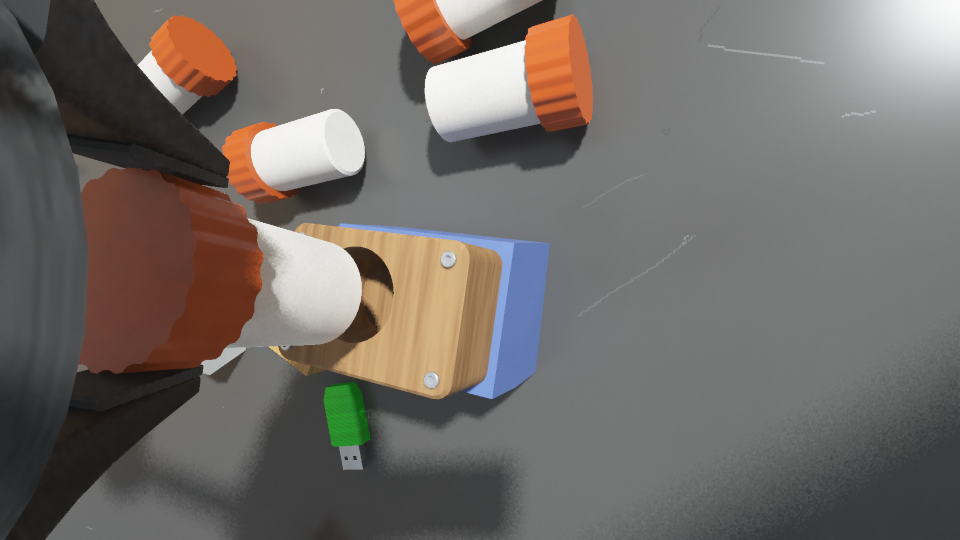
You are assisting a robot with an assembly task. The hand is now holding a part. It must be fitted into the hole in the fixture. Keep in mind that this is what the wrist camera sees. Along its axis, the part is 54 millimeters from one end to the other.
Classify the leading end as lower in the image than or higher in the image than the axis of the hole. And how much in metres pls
higher, 0.0003 m

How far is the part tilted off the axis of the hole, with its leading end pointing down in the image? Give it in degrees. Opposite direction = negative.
4

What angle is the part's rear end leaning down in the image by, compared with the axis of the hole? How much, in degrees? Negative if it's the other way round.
-4

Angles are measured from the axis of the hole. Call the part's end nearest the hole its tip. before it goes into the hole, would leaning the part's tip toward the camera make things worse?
no

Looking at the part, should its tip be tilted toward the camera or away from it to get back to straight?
toward

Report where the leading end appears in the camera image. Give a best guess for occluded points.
(318, 292)

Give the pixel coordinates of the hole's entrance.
(352, 294)

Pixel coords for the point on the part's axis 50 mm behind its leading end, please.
(139, 270)

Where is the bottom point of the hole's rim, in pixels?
(351, 342)

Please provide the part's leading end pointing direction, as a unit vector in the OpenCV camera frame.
[0.30, 0.12, 0.95]

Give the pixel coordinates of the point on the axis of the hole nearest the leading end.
(319, 293)

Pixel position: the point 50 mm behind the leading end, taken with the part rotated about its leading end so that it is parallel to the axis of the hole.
(118, 288)

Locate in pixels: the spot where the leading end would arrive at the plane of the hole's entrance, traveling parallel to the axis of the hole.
(352, 293)
